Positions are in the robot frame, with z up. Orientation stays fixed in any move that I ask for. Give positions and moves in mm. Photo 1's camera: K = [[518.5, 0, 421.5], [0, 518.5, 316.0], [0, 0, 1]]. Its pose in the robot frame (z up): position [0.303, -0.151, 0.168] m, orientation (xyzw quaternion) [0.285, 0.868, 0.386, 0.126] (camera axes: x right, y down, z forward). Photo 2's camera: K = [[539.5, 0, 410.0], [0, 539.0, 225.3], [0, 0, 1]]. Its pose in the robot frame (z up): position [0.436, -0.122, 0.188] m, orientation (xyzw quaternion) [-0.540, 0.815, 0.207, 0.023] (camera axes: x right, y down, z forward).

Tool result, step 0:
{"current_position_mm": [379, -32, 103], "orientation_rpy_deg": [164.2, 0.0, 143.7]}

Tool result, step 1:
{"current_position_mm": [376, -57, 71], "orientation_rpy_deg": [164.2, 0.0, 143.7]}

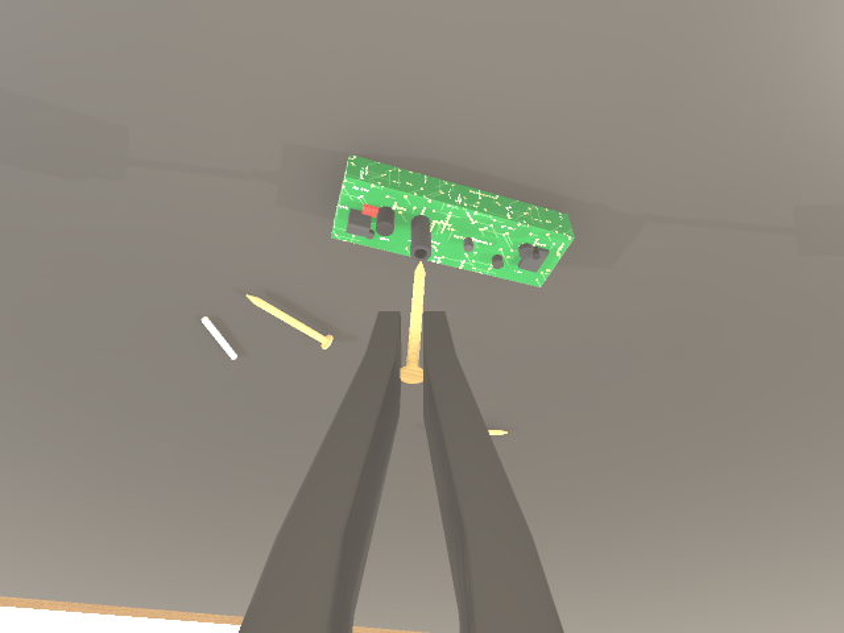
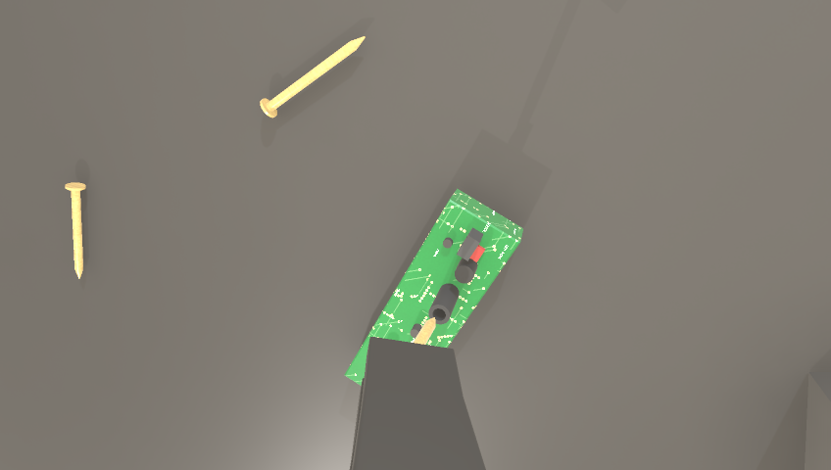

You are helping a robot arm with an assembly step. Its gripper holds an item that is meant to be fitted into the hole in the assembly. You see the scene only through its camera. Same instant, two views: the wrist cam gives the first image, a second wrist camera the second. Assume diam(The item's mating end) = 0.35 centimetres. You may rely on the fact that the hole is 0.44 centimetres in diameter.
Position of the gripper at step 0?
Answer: [379, -32, 103]
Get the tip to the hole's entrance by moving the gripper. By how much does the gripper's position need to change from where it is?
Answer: [-1, -1, -3]
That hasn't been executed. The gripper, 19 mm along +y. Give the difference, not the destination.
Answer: [0, 19, 0]
